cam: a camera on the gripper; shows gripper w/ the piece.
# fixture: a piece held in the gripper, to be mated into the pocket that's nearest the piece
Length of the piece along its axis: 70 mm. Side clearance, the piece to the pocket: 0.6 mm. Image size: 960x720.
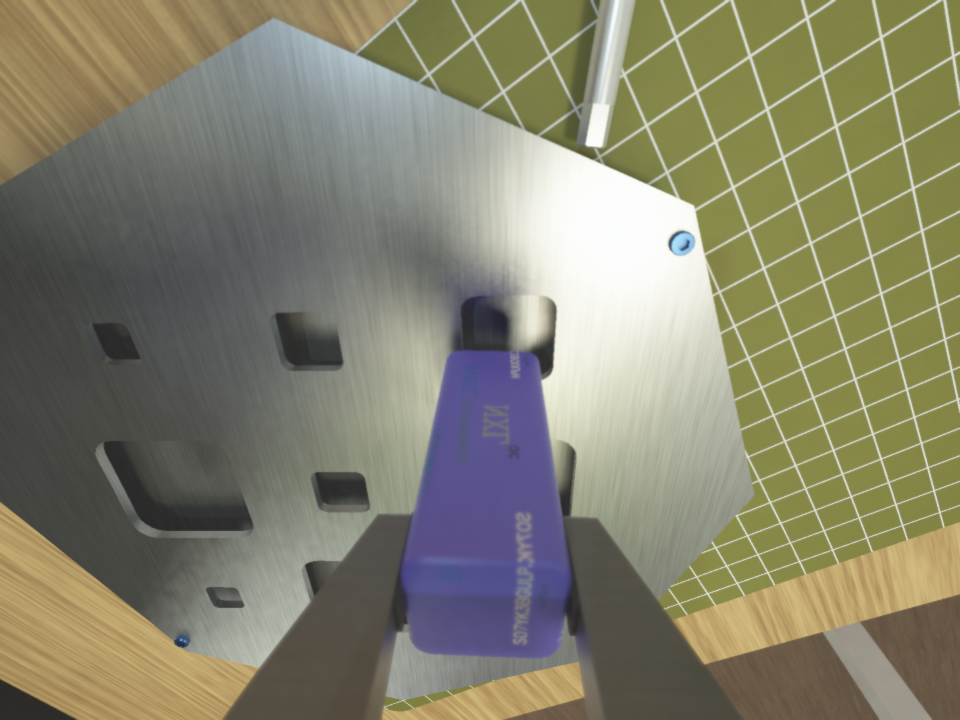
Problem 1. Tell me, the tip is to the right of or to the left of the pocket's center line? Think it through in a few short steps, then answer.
Tip at (492, 389), pocket at (508, 340)
Gap along the axis ≈ 6.7 mm
Pushed straight in, it lands at (492, 378)
Its miss has a component of 17.6 px left
Scale that way ≈ 3.21 px/mm
Offset = 17.6 / 3.21 = 5.5 mm
Final answer: left
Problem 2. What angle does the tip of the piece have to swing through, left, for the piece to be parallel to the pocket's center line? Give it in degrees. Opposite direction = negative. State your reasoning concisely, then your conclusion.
Tip at (492, 389)
50 mm back along its center line: (487, 520)
If it were straight, that would be at (492, 514)
The difference has a component of 4.5 px left
At about 4.79 px/mm, that's 4.5 / 4.79 = 0.9 mm
Its back end leans asin(0.9 / 50) = 1° that way, so its tip points right
Final answer: 1
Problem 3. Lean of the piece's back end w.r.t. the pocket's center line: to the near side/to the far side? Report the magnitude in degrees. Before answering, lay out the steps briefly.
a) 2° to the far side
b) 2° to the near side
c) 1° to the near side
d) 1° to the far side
Tip at (492, 389)
50 mm back along its center line: (487, 520)
If it were straight, that would be at (492, 514)
The difference has a component of 5.6 px to the far side
At about 3.47 px/mm, that's 5.6 / 3.47 = 1.6 mm
Its back end leans asin(1.6 / 50) = 2° that way, so its tip points to the near side
Final answer: a
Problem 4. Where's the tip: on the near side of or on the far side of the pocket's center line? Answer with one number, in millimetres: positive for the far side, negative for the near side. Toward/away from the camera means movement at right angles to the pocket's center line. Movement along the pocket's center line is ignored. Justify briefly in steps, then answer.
Tip at (492, 389), pocket at (508, 340)
Gap along the axis ≈ 6.7 mm
Pushed straight in, it lands at (492, 378)
Its miss has a component of 37.6 px to the far side
Scale that way ≈ 2.84 px/mm
Offset = 37.6 / 2.84 = 13.2 mm
Final answer: 13.2
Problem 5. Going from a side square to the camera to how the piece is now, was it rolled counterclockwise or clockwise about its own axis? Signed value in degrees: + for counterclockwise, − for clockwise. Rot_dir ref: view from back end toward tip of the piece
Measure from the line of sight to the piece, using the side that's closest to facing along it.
1
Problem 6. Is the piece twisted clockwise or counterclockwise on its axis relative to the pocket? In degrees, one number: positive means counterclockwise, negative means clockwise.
-1
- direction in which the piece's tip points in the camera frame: [0.04, -0.50, 0.87]
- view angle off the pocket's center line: 25°
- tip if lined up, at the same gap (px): (509, 350)
